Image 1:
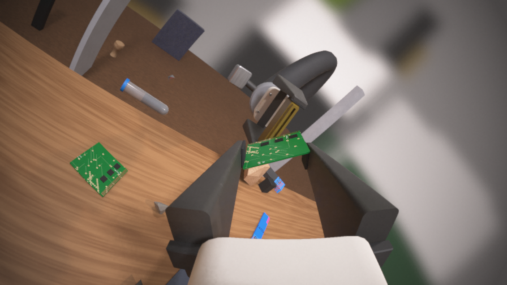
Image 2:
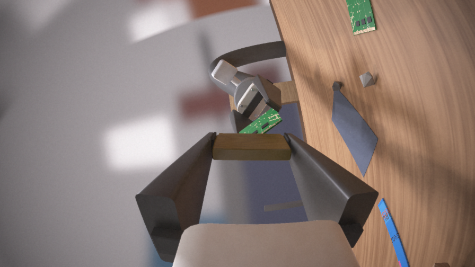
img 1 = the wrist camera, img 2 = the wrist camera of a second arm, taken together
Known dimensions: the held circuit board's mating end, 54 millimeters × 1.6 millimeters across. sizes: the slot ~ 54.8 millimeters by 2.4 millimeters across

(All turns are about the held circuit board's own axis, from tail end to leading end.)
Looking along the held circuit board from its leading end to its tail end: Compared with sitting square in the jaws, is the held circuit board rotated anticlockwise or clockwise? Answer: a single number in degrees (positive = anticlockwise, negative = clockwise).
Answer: -17
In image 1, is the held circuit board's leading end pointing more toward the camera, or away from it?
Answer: away
